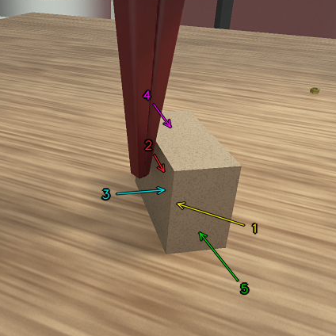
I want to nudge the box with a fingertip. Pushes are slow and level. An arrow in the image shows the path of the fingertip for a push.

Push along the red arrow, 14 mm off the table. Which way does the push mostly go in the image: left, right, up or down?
down

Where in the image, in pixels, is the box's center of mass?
[178, 175]

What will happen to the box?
It slides along with almost no turn.
